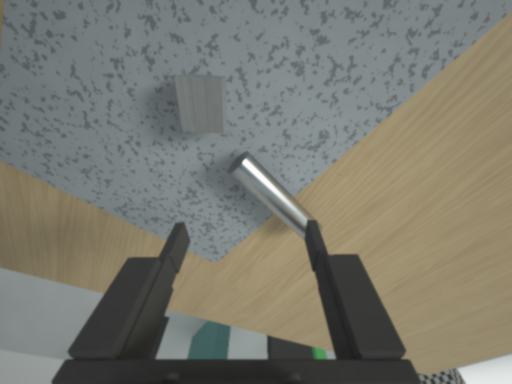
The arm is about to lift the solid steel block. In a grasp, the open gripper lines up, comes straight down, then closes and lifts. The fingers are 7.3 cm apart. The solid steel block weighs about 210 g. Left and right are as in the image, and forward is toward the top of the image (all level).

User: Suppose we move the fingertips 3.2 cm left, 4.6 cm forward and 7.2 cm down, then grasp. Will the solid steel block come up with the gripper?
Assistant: Yes.
